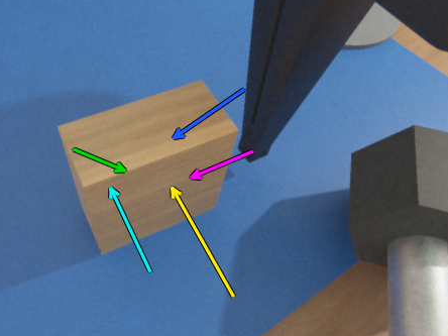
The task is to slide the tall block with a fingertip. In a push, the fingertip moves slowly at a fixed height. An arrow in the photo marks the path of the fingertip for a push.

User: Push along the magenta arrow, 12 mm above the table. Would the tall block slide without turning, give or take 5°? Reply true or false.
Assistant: true
